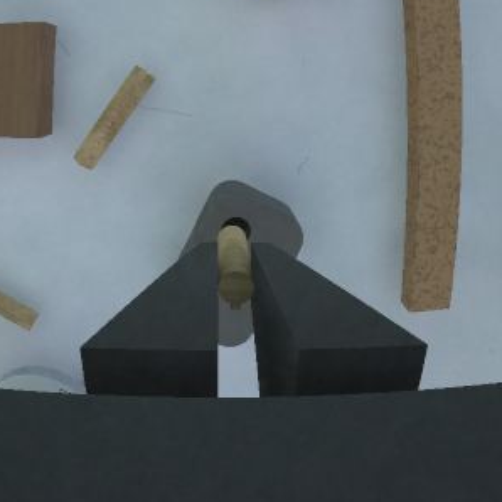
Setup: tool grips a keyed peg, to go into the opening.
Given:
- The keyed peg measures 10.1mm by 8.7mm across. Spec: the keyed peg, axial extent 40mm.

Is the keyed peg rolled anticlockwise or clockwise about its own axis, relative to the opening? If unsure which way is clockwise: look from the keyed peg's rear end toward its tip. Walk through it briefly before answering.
Across its tip, its midline runs from (218, 238) to (245, 238)
Matched to the opening, that would run from (219, 232) to (244, 244)
So it's rolled about 26° anticlockwise
=> Anticlockwise
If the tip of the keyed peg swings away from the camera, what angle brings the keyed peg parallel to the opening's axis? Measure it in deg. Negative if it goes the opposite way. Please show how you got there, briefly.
If it were straight, the keyed peg would be seen about 17° from end-on
It's seen about 17° from end-on
Its rear end leans 17 - 17 = 0°
=> 0
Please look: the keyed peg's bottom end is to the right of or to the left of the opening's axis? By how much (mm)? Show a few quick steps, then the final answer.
Tip at (232, 238), opening at (236, 231)
Gap along the axis ≈ 7.1 mm
Pushed straight in, it lands at (231, 232)
Its miss has a component of 4.6 px to the left
Scale that way ≈ 3.04 px/mm
Offset = 4.6 / 3.04 = 1.5 mm
=> 1.5 mm left
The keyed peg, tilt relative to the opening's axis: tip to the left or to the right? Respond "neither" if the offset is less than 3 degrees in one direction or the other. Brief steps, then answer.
Tip at (232, 238)
30 mm back along its center line: (234, 273)
If it were straight, that would be at (234, 273)
The difference has a component of 0.0 px to the left
At about 3.86 px/mm, that's 0.0 / 3.86 = 0.0 mm
Its rear end leans asin(0.0 / 30) = 0° that way
=> neither
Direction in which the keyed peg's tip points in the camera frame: [0.00, -0.33, 0.94]
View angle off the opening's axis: 17 degrees
